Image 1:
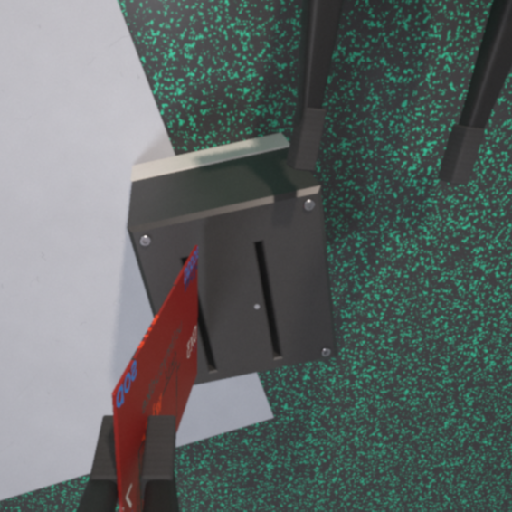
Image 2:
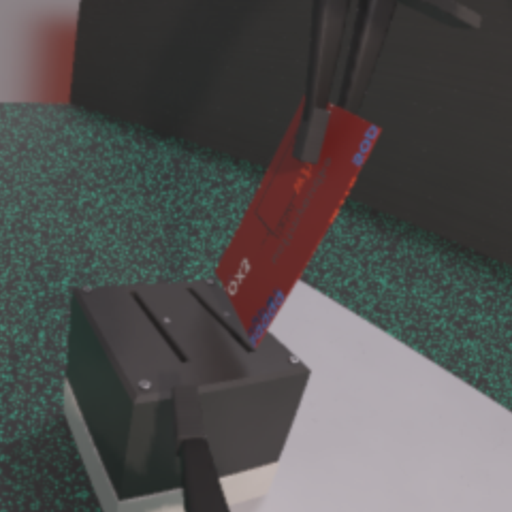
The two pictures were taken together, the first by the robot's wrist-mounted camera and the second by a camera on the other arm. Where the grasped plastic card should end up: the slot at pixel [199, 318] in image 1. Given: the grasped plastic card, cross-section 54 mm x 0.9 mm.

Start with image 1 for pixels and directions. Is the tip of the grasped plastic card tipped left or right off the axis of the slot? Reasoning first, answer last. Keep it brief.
Tip at [196, 312]
50 mm back along its center line: [161, 395]
If it were straight, that would be at [208, 411]
The difference has a component of 44.3 px left
At about 3.5 px/mm, that's 44.3 / 3.5 = 12.7 mm
Its tail end leans asin(12.7 / 50) = 15° that way, so its tip points right
=> Right
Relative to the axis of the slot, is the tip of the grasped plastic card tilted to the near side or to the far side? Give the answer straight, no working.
Far side
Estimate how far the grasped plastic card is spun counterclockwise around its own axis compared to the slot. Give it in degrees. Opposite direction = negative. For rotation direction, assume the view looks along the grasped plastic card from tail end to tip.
-12
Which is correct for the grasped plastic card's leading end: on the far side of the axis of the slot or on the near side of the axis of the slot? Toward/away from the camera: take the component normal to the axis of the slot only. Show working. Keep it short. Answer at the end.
Image 1: tip at [196, 312], slot at [199, 318]
Image 2: tip at [233, 305], slot at [216, 315]
Let g be the gap along the axis, d the offset away from image 1's camera, and s the offset to the right in image 1
s ≈ -1.1 mm
In image 1 it looks -2.2 mm out along the axis: 0.58 g + 0.82 d = -2.2
In image 2 it looks 5.2 mm out along the axis: 0.89 g + 0.4 d - 0.22 s = 5.2
Solving: g = 9.9 mm, d = -9.7 mm
=> Near side
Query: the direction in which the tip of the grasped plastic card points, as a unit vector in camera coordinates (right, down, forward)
[0.20, -0.36, 0.91]
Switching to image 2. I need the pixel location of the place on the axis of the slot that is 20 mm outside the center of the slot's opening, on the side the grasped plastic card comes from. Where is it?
[225, 272]
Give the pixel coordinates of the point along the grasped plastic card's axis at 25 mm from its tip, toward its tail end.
[263, 253]
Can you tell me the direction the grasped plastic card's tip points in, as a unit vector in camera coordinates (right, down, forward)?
[-0.38, 0.85, 0.36]
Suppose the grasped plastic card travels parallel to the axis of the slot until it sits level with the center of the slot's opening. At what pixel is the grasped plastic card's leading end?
[228, 327]
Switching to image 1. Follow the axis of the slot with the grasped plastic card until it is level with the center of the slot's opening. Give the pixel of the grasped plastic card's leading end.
[194, 298]
